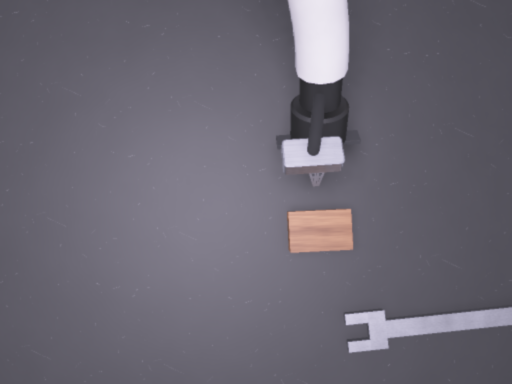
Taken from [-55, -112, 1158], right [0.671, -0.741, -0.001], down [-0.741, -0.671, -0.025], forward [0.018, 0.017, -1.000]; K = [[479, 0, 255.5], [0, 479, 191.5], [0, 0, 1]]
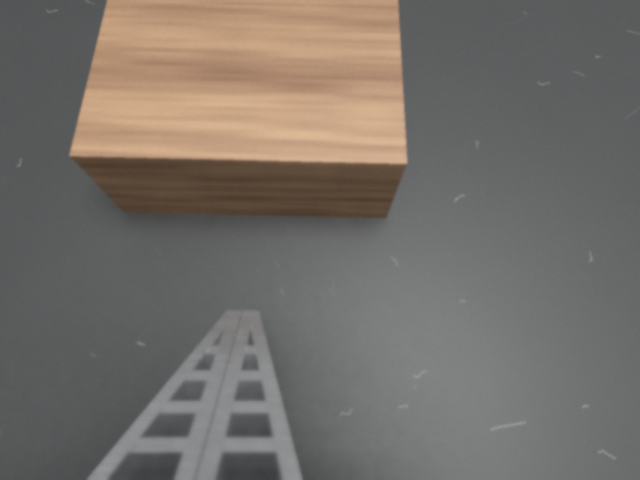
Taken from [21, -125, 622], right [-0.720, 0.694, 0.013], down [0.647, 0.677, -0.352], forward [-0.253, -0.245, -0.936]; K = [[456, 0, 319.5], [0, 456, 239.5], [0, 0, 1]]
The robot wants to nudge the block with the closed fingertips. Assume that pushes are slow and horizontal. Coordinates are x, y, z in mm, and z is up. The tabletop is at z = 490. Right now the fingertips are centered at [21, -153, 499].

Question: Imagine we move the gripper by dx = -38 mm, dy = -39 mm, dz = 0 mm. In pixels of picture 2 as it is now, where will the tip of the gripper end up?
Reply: [255, 151]

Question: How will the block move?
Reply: It slides along with almost no turn.

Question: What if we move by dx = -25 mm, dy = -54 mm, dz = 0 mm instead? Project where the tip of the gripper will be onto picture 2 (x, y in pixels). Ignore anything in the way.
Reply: [191, 147]

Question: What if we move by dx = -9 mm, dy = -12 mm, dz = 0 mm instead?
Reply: [240, 273]
